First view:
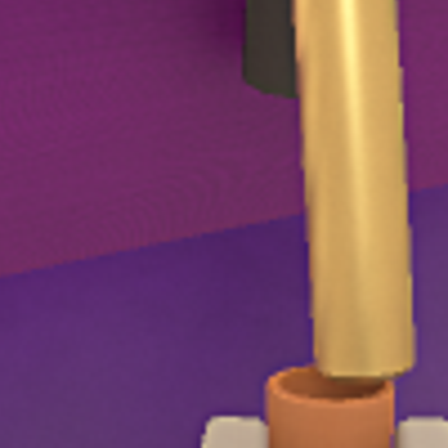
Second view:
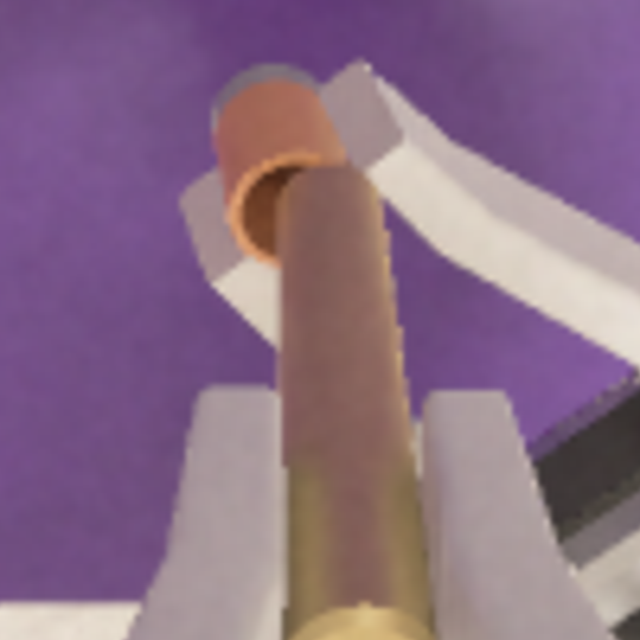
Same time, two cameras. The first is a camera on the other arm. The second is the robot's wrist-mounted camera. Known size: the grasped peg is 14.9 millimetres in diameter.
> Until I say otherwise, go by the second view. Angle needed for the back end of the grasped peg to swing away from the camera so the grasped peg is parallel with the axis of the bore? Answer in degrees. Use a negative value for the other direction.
2

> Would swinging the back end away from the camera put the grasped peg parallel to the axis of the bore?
yes

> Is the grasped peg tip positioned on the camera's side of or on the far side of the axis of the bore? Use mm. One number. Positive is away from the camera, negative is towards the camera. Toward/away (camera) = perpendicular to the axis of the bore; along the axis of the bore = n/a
-1

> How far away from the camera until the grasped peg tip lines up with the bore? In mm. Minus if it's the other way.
1

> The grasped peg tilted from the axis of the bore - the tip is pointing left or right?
right

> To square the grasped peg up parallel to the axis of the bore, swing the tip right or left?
left

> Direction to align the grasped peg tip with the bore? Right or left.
left

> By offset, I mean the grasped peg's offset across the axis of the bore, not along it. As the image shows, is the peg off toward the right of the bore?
Yes

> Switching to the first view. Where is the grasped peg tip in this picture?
(365, 373)

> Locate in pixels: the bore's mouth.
(331, 383)

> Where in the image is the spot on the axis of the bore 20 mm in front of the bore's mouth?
(335, 252)

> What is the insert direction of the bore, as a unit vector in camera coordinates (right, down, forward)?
[-0.02, 0.98, 0.20]

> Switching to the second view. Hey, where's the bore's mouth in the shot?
(295, 212)

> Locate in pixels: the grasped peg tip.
(329, 204)

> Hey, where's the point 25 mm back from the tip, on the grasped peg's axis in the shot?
(336, 295)

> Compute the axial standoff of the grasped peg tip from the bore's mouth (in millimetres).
2

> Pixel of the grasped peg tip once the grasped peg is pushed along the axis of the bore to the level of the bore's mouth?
(327, 198)

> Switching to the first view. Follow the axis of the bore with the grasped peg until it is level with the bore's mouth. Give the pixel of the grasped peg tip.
(364, 386)
